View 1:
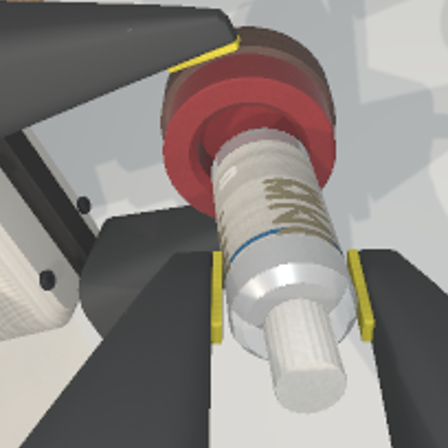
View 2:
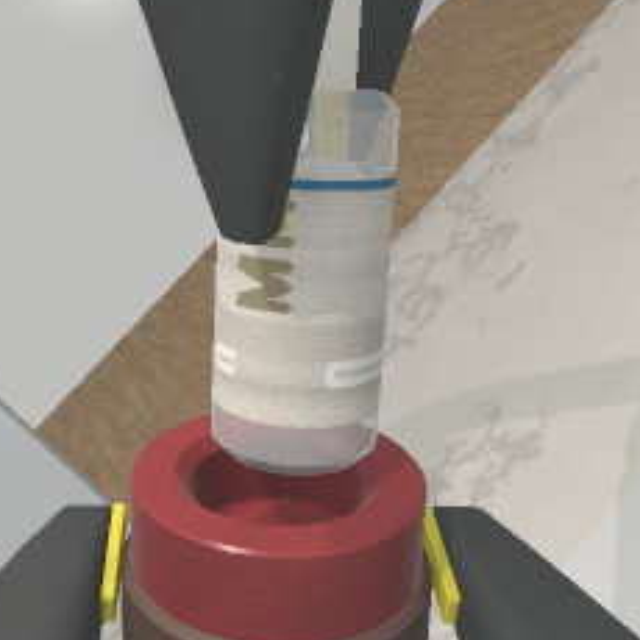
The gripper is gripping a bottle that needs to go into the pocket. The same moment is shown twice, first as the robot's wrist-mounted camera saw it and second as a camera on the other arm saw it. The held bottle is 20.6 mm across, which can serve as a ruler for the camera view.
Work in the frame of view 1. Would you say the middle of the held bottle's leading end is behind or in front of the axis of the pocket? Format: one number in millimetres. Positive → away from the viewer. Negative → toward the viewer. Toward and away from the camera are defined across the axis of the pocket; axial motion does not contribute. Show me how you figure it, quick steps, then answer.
View 1: leading end at x=260, y=165, pocket at x=249, y=155
View 2: leading end at x=292, y=447, pocket at x=277, y=469
Let g be the gap along the axis, d the offset away from view 1's camera, and s the offset to the right in view 1
s ≈ 2.0 mm
In view 1 it looks 2.3 mm out along the axis: 0.55 g + 0.84 d - 0.01 s = 2.3
In view 2 it looks 2.8 mm out along the axis: 0.88 g - 0.14 d + 0.46 s = 2.8
Solving: g = 2.3 mm, d = 1.2 mm
So: 1.2
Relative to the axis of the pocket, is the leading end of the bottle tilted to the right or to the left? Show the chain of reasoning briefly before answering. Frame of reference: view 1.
Leading end at x=260, y=165
50 mm back along its center line: x=302, y=352
If it were straight, that would be at x=273, y=356
The difference has a component of 29.6 px to the right
At about 6.79 px/mm, that's 29.6 / 6.79 = 4.4 mm
Its tail end leans asin(4.4 / 50) = 5° that way, so its leading end points to the left
So: Left
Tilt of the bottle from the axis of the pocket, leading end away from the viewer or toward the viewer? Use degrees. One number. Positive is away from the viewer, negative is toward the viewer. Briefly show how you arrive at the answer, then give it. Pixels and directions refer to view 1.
Leading end at x=260, y=165
50 mm back along its center line: x=302, y=352
If it were straight, that would be at x=273, y=356
The difference has a component of 0.9 px toward the viewer
At about 4.92 px/mm, that's 0.9 / 4.92 = 0.2 mm
Its tail end leans asin(0.2 / 50) = 0° that way
So: 0
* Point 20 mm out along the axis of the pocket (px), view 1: x=252, y=213
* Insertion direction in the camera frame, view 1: [-0.01, -0.43, 0.90]
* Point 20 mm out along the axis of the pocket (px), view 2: x=281, y=318
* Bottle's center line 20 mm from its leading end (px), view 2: x=300, y=293
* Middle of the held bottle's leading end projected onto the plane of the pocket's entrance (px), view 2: x=291, y=464
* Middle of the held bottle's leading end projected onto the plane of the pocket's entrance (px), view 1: x=259, y=159
